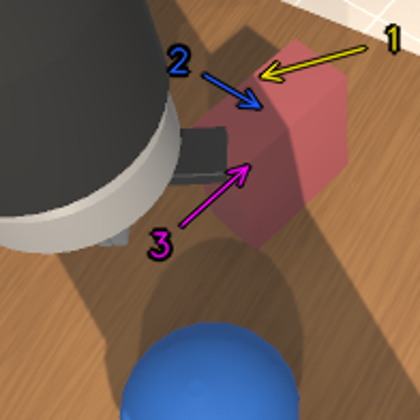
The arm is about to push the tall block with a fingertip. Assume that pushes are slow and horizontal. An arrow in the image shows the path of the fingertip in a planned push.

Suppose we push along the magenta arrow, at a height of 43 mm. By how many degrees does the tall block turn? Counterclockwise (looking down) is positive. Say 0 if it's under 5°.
0
